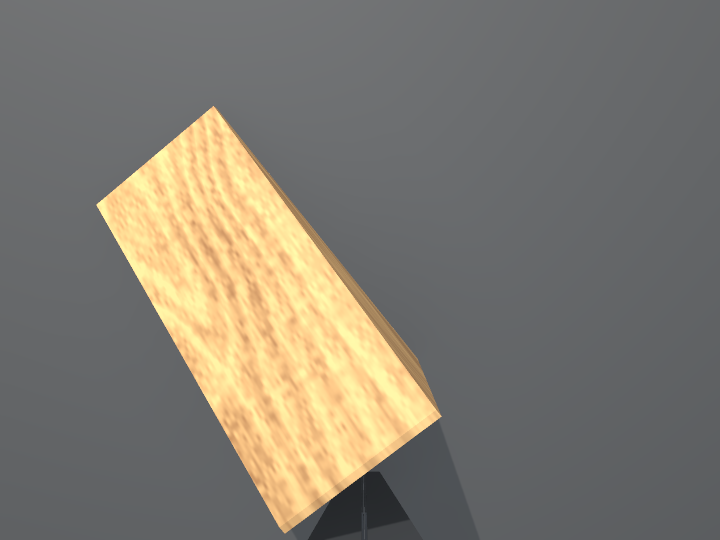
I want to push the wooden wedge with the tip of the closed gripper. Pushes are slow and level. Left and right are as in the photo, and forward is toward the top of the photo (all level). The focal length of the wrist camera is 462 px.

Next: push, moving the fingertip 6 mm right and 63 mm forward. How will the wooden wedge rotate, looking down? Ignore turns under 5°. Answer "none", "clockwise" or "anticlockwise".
anticlockwise

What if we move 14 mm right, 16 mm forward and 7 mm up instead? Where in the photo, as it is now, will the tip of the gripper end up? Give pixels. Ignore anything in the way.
(412, 449)
